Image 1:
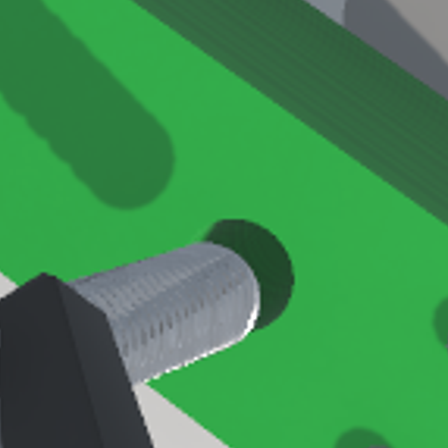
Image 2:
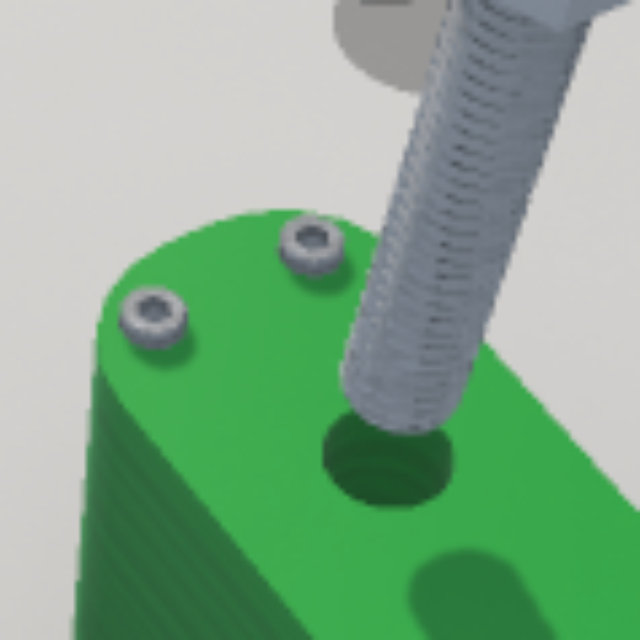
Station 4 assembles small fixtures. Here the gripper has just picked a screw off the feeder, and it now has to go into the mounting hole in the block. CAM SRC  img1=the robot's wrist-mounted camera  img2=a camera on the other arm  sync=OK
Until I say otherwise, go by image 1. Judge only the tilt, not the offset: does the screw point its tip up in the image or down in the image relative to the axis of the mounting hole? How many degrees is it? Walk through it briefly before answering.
Tip at (210, 296)
10 mm back along its center line: (155, 315)
If it were straight, that would be at (167, 326)
The difference has a component of 9.1 px up in the image
At about 14.32 px/mm, that's 9.1 / 14.32 = 0.6 mm
Its back end leans asin(0.6 / 10) = 3° that way, so its tip points down in the image
Final answer: Down, 3°
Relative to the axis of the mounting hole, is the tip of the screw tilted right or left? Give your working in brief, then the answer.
Tip at (210, 296)
10 mm back along its center line: (155, 315)
If it were straight, that would be at (167, 326)
The difference has a component of 13.4 px left
At about 14.22 px/mm, that's 13.4 / 14.22 = 0.9 mm
Its back end leans asin(0.9 / 10) = 5° that way, so its tip points right
Final answer: Right
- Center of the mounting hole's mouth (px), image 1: (236, 276)
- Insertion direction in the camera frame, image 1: [0.43, -0.17, 0.89]
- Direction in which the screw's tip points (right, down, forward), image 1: [0.51, -0.10, 0.86]
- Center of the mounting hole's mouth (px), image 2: (388, 456)
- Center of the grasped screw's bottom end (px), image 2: (400, 385)
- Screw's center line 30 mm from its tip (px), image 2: (496, 84)
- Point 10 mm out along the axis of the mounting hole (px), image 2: (406, 355)
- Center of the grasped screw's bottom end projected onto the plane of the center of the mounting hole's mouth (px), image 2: (387, 454)
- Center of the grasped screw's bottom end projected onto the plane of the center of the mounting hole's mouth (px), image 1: (237, 277)
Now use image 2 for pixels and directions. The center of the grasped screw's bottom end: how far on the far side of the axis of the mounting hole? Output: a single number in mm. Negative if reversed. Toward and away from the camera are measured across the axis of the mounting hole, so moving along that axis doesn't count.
0.1
